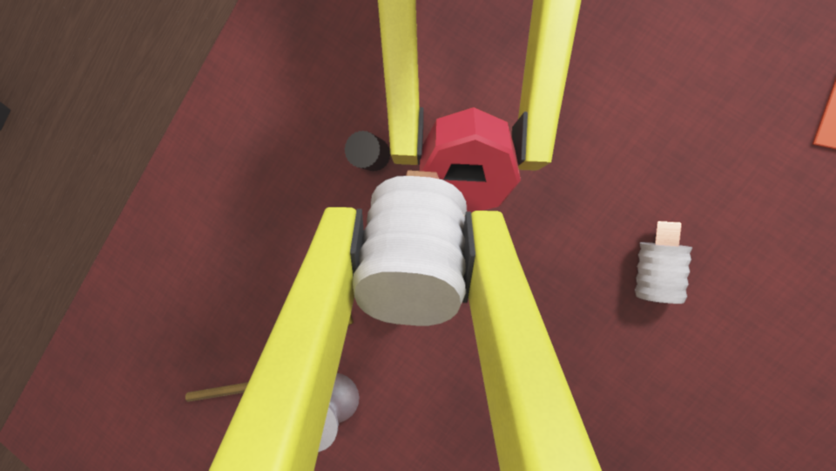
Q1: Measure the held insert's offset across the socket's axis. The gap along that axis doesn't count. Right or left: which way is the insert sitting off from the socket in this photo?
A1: left
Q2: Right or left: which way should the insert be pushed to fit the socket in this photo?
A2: It should be pushed to the right.
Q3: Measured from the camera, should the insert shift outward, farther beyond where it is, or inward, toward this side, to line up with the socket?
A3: Outward
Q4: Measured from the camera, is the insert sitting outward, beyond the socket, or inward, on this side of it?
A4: Inward
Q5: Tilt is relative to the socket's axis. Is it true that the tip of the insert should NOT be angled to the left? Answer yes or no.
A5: no
